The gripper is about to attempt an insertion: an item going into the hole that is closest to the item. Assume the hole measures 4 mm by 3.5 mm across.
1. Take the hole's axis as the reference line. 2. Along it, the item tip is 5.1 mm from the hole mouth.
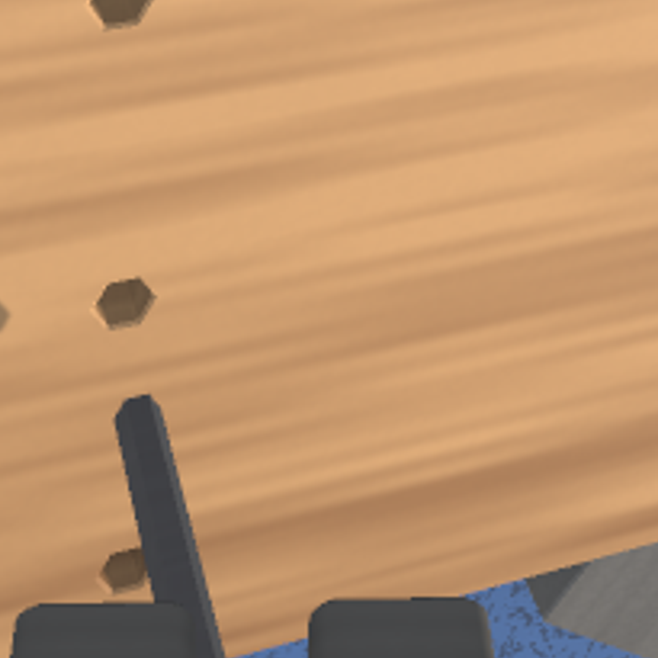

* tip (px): (136, 410)
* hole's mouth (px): (123, 304)
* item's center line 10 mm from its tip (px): (170, 550)
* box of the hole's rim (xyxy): [95, 281, 150, 327]
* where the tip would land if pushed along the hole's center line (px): (121, 349)

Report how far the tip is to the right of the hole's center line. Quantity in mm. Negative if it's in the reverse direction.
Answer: -0.8

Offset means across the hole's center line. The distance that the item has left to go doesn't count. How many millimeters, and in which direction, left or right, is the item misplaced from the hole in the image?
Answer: 0.8 mm, left

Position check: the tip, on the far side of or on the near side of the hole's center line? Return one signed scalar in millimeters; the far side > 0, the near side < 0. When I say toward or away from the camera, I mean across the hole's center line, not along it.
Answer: 3.6

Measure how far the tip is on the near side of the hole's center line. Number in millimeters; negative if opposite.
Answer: -3.6

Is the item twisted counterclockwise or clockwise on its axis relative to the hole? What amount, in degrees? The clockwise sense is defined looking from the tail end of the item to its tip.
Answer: counterclockwise, 1.2 degrees

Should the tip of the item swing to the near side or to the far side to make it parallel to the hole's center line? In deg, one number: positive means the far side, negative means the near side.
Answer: 0.0
